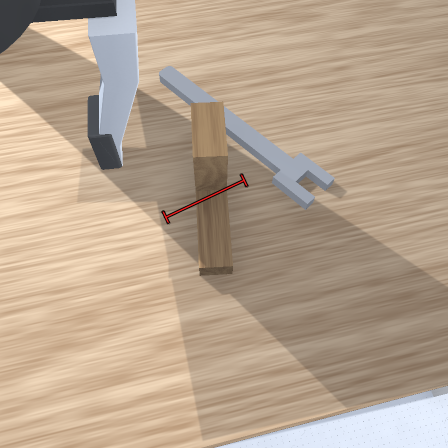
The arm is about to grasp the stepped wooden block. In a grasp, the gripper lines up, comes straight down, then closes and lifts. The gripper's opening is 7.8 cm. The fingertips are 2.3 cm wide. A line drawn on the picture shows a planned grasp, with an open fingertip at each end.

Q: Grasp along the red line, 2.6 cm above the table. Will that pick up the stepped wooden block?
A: No.
